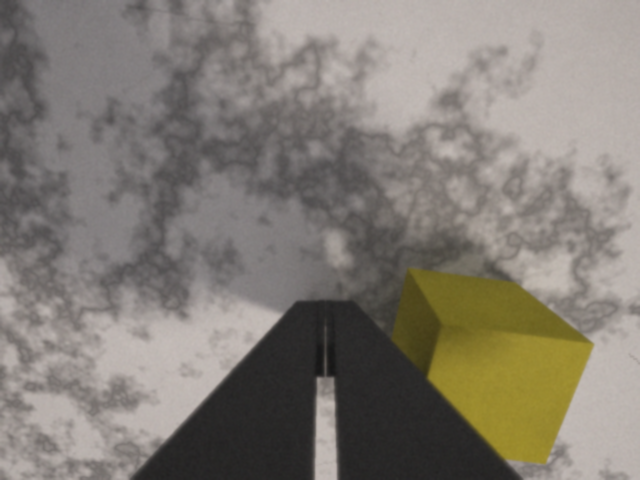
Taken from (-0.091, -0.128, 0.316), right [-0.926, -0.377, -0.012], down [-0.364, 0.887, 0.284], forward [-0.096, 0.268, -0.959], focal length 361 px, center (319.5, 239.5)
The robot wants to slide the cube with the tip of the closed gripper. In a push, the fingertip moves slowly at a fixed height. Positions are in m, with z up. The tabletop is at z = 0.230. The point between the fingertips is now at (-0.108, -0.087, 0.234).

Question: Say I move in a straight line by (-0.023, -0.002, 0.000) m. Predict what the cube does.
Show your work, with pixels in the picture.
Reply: The push goes from (325, 314) to (409, 340).
In the picture, it goes mostly right.
The center of mass is at (468, 355). Projected to the push's height, it's at (453, 331).
The push's line passes below the center of mass.
Pushing right, below the center of mass, turns it counterclockwise.
Answer: It slides, and turns counterclockwise by about 10° (seen from above).
